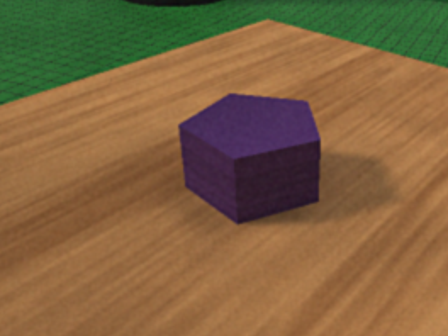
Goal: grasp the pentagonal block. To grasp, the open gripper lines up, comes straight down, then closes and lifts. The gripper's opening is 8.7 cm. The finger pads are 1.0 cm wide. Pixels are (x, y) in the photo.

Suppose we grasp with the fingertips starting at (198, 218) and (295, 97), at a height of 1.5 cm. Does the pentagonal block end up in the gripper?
Yes
